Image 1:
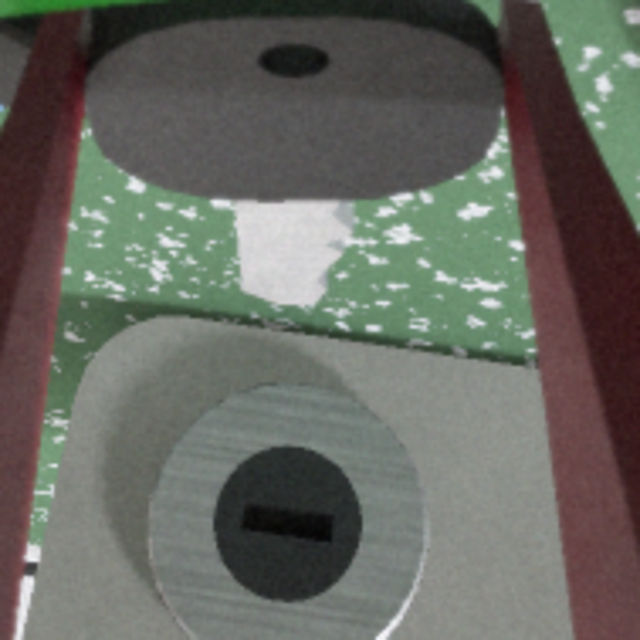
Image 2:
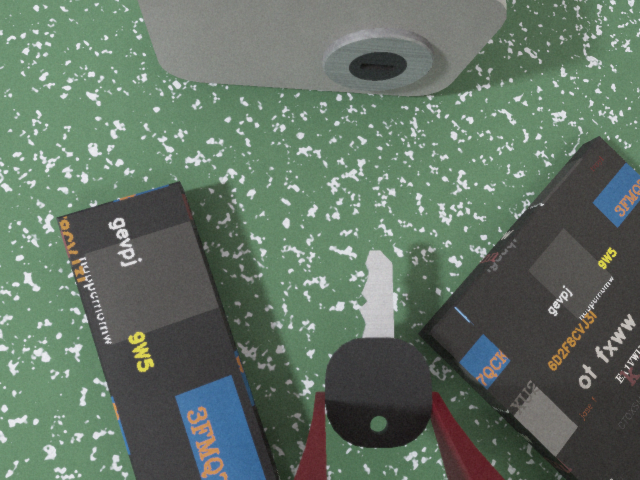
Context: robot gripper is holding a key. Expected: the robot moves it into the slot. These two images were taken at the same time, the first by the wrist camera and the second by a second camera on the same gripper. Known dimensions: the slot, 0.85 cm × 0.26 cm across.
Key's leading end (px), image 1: (297, 292)
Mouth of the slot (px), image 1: (287, 522)
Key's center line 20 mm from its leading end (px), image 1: (295, 182)
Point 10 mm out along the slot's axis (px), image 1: (287, 494)
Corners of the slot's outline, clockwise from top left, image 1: (245, 501), (334, 515), (330, 543), (240, 529)
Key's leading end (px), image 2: (374, 251)
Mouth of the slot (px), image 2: (377, 67)
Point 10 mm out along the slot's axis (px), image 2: (378, 106)
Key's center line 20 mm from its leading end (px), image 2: (376, 336)
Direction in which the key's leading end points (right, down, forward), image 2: [-0.01, -0.99, 0.15]
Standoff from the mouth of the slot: 43.9 mm
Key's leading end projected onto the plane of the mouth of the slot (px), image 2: (371, 79)
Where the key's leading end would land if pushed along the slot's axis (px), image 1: (296, 454)
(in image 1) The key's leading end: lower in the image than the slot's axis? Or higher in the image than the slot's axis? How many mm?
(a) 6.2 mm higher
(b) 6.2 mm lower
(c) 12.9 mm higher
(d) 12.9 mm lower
a
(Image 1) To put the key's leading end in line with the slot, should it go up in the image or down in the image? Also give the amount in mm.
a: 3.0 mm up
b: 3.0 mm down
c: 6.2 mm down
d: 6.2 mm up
c
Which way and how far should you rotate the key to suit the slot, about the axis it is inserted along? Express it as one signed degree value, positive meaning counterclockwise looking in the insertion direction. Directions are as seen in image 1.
-8°
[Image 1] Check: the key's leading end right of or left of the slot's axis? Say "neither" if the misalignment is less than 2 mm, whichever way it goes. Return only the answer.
neither
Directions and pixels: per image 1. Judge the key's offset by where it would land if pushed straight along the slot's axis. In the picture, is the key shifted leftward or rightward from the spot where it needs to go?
It's shifted rightward.
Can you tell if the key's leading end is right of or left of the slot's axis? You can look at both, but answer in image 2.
Left
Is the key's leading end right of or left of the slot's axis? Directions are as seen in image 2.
Left
